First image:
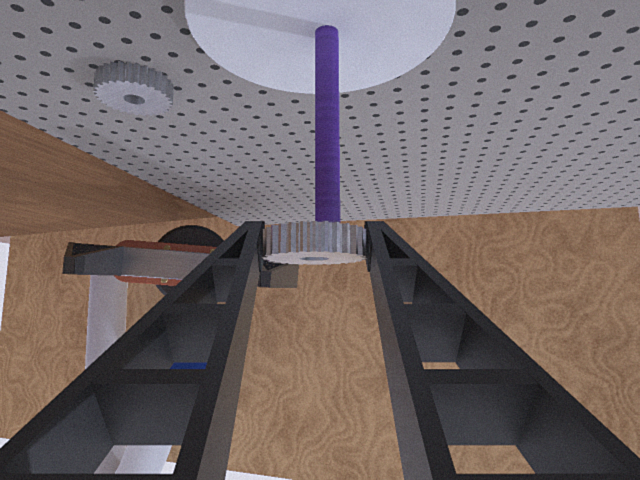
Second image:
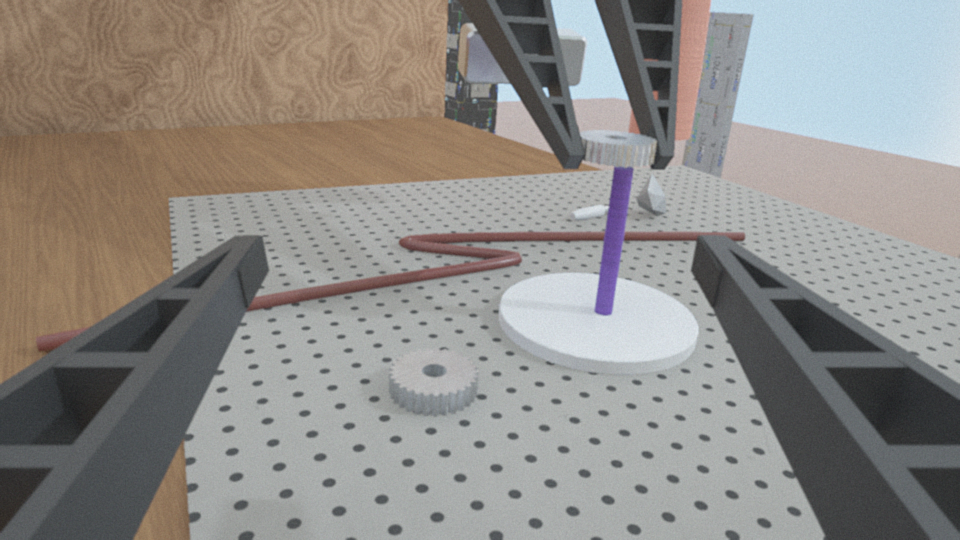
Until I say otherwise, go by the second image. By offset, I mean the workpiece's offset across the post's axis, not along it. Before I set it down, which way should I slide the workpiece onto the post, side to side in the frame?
Right
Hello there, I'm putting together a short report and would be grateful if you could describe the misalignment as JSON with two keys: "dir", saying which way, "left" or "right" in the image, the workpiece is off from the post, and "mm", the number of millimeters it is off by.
{"dir": "left", "mm": 4.5}
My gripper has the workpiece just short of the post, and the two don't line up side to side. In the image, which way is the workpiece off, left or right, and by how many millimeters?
Left, 4.5 mm
